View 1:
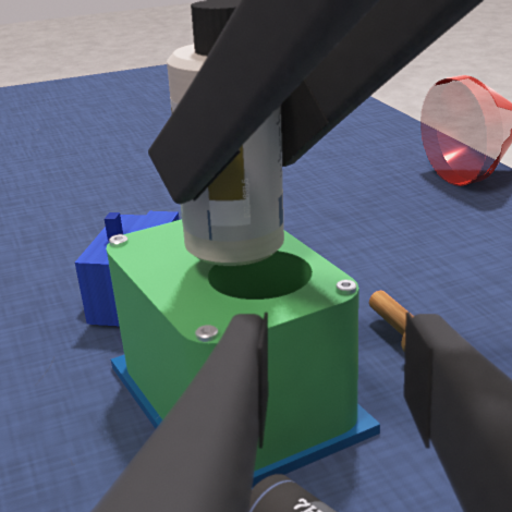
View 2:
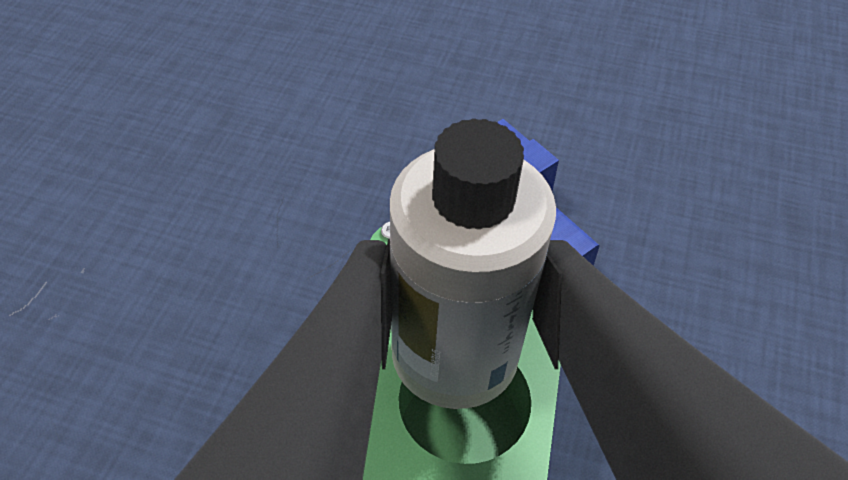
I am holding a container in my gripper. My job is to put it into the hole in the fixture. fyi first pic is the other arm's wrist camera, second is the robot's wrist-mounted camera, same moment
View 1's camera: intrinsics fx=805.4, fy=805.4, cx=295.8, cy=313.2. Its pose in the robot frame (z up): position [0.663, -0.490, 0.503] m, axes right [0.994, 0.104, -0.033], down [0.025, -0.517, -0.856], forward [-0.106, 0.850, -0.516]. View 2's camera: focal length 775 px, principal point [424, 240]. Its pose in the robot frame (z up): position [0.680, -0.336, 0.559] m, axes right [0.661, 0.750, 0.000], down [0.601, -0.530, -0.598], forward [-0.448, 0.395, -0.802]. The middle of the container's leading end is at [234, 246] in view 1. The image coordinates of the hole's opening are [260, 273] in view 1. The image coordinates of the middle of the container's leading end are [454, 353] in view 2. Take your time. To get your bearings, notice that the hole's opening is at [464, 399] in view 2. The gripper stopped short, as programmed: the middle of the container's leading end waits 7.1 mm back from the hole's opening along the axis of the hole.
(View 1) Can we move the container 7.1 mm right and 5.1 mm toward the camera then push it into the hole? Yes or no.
Yes. It's already straight, so go ahead.
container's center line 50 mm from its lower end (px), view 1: [224, 81]
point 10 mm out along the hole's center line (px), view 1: [258, 243]
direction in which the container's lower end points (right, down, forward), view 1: [0.02, 0.87, 0.49]
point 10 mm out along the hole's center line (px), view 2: [466, 380]
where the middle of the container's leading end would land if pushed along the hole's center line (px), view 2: [453, 367]
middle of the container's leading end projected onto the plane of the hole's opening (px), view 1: [236, 267]
